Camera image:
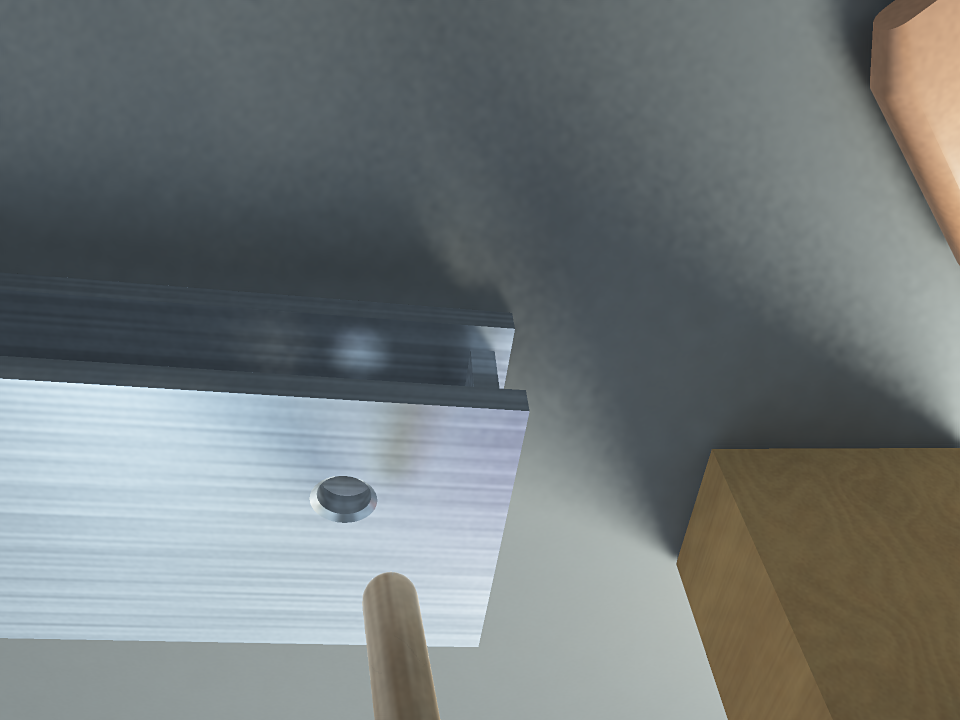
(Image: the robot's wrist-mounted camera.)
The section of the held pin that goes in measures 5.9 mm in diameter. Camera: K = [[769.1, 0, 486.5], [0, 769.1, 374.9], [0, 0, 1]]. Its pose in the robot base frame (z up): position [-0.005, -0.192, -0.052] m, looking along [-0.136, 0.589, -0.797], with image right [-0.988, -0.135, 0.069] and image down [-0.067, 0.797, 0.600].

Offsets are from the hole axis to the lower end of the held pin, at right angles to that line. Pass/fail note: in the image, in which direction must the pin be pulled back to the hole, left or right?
Left
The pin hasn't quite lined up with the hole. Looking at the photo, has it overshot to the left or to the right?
It has overshot to the right.
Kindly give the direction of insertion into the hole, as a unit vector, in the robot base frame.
[0.00, 0.00, -1.00]
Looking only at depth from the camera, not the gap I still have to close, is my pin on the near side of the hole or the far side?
It's on the far side.
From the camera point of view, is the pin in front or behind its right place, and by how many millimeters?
Behind, 3.7 mm
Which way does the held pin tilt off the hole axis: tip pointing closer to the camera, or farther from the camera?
Farther
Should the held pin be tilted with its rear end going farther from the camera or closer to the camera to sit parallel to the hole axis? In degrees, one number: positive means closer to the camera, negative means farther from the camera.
-2.4
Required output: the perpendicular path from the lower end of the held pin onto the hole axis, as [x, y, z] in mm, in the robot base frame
[5.4, -3.7, 0.0]
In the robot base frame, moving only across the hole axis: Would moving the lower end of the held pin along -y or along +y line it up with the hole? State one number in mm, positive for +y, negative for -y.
-3.7
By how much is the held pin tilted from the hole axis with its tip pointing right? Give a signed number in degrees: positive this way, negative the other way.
-8.3
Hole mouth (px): [343, 499]
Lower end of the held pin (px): [387, 579]
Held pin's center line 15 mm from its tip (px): [405, 704]
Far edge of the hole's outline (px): [342, 518]
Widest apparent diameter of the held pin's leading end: 25 px
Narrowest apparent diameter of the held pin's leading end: 16 px
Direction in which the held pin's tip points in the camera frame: [-0.22, -0.57, 0.79]
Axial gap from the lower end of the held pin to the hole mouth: 7.9 mm
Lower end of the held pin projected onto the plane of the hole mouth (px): [389, 524]
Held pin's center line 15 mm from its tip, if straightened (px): [381, 710]
